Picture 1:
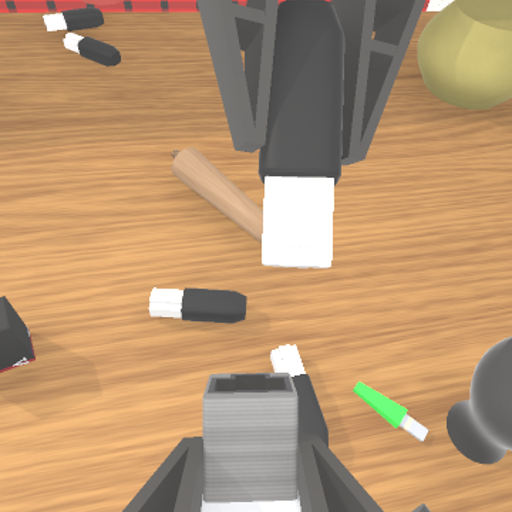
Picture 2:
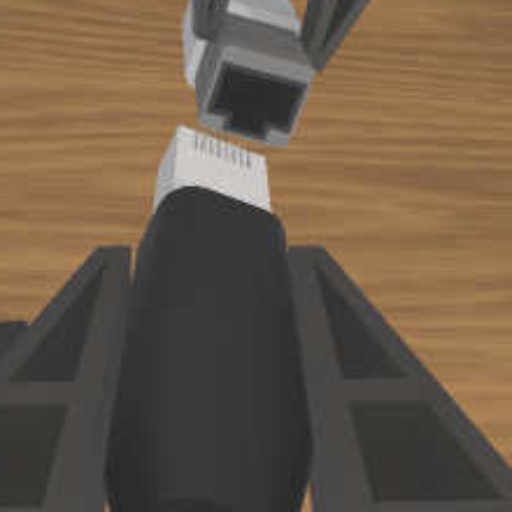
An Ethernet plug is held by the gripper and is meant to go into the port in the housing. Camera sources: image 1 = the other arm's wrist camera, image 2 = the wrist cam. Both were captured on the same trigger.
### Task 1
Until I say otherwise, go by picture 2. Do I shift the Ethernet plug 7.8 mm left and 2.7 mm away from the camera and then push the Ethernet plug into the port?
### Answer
Not yet. That move goes the wrong way. Swing the Ethernet plug's tail end 4° right and 2° toward the camera, pivoting on its leading end. Roll it 6° counterclockwise, as seen from its tail end. Move the Ethernet plug 7.8 mm right and 2.7 mm away from the camera. Then guide it straight in.
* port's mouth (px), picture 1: (250, 384)
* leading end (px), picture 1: (296, 266)
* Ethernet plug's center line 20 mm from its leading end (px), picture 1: (300, 153)
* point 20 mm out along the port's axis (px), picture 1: (249, 266)
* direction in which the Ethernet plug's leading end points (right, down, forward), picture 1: [-0.04, 1.00, -0.07]
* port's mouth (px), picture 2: (256, 97)
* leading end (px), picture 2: (211, 161)
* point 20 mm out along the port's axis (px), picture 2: (275, 167)
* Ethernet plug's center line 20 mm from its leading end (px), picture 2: (210, 277)
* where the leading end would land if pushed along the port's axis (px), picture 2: (203, 92)
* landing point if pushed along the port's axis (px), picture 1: (296, 381)
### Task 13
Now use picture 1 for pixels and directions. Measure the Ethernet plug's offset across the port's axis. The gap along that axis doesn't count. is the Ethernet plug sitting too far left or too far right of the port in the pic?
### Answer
too far right
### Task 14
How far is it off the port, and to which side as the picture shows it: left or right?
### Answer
8.0 mm to the right
